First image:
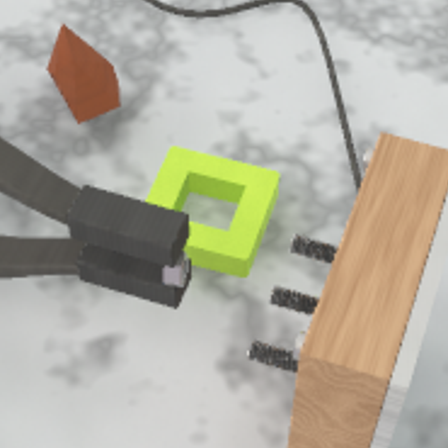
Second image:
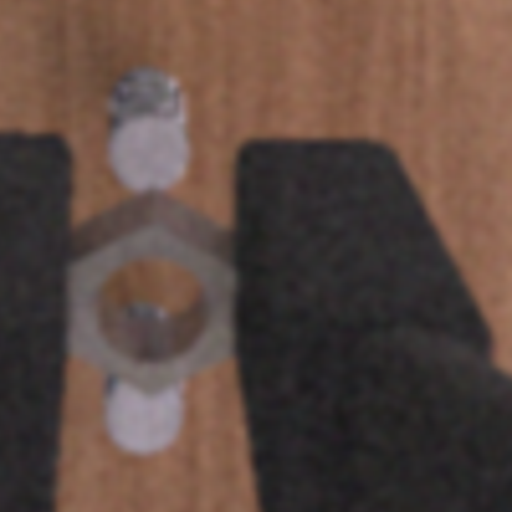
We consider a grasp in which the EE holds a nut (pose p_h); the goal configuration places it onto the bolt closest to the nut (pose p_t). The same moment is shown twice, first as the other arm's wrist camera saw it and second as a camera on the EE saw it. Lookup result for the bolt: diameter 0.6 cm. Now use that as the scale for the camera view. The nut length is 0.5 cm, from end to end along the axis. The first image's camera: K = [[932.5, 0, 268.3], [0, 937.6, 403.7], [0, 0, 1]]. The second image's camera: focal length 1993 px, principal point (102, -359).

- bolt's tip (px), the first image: (272, 294)
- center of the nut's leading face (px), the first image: (184, 269)
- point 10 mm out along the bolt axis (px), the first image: (238, 284)
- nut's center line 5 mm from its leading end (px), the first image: (167, 267)
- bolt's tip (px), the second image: (148, 154)
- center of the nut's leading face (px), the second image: (151, 268)
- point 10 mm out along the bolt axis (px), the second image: (150, 191)
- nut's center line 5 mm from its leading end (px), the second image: (151, 310)
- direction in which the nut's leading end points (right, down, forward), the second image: [0.03, -0.18, 0.98]
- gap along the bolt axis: 26.2 mm
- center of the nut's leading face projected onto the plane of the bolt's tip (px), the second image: (146, 157)
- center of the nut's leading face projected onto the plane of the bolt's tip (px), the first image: (271, 295)
